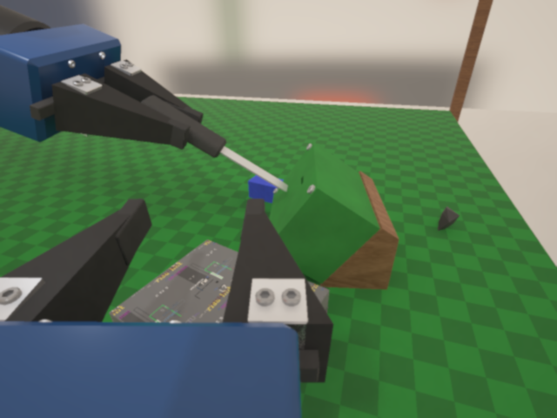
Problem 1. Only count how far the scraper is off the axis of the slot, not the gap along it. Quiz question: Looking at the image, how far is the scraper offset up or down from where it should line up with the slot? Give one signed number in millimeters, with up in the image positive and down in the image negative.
-12.7 mm
